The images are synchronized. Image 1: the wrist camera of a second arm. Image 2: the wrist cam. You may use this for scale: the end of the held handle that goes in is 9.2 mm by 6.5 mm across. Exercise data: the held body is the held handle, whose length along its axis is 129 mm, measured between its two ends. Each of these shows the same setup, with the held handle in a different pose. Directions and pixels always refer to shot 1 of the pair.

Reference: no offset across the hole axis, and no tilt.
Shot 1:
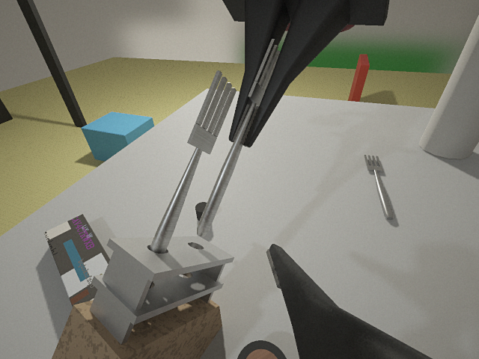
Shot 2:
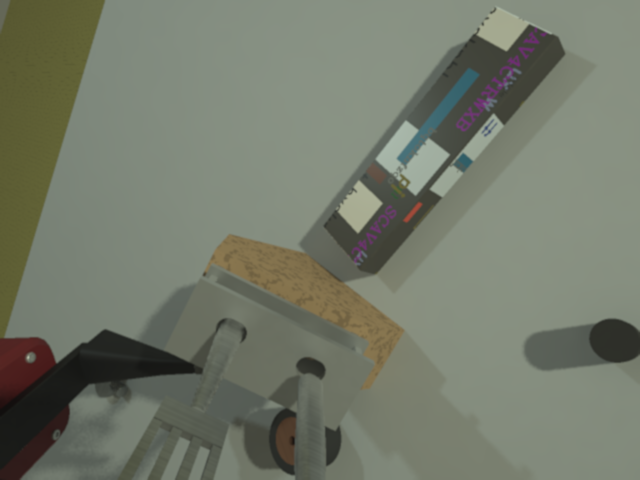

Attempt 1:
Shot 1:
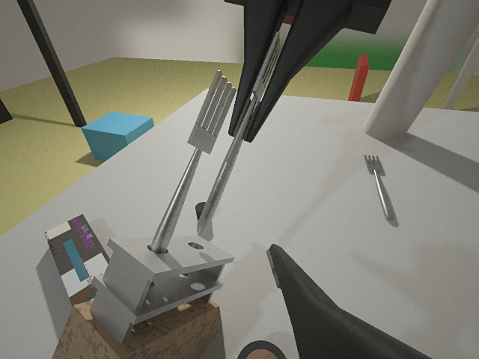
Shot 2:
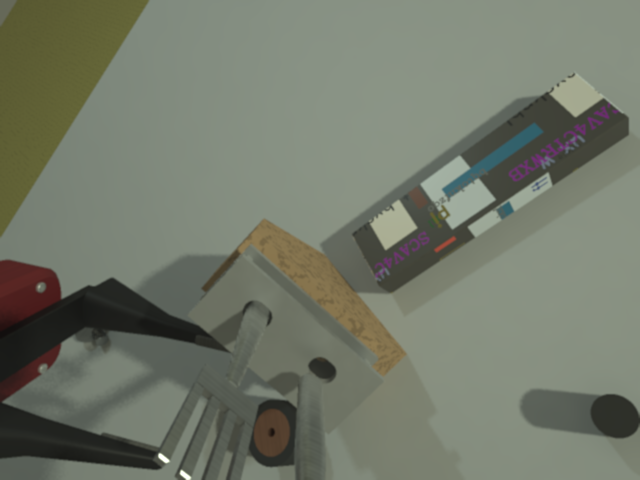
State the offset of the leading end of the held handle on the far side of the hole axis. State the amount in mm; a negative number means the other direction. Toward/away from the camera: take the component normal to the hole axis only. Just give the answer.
-5

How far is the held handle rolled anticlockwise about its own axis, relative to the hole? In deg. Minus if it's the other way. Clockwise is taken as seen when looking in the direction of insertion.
+15

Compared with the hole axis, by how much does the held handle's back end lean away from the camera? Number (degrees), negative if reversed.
+1

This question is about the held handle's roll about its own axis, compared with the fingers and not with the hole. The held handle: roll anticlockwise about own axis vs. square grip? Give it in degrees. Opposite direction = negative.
0
